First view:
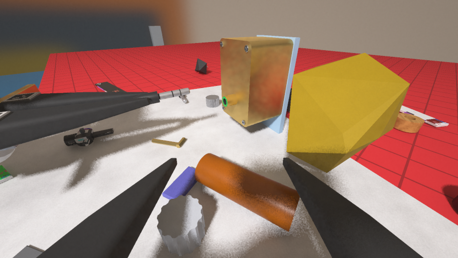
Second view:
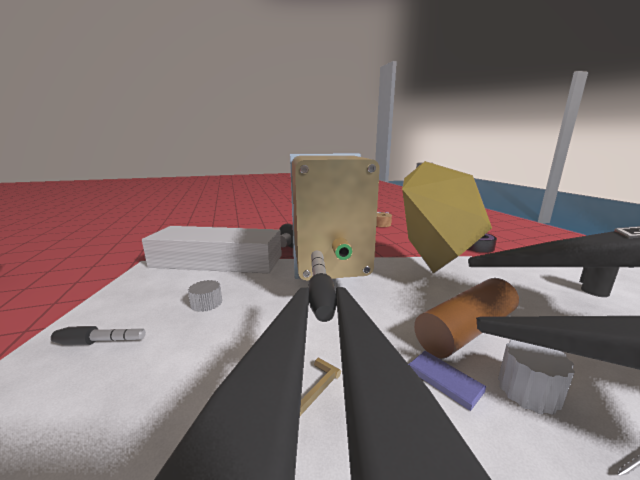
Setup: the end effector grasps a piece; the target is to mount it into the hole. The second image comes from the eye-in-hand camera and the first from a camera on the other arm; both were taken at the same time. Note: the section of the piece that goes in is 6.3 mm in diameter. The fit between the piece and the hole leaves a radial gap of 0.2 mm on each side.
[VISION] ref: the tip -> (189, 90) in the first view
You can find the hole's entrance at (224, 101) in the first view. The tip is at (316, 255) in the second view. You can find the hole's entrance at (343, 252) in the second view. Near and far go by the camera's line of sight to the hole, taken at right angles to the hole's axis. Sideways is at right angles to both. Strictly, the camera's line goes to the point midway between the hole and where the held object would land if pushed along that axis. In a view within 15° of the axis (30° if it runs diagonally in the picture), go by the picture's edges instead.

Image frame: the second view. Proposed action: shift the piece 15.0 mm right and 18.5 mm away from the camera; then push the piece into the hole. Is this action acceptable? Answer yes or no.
No. Tilt the piece's tail end 4° right, pivoting on its tip. Then make that move, and guide it straight in.
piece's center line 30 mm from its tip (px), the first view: (158, 96)
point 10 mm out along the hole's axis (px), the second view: (347, 258)
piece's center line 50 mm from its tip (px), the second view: (324, 312)
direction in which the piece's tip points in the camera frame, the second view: [-0.09, -0.35, 0.93]
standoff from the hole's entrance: 29.3 mm
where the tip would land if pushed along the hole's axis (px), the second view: (310, 237)
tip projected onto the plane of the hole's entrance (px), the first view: (215, 85)

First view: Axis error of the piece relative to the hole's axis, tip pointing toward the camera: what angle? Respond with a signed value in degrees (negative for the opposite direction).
4

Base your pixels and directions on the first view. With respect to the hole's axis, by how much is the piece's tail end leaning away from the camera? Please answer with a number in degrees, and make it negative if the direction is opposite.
4
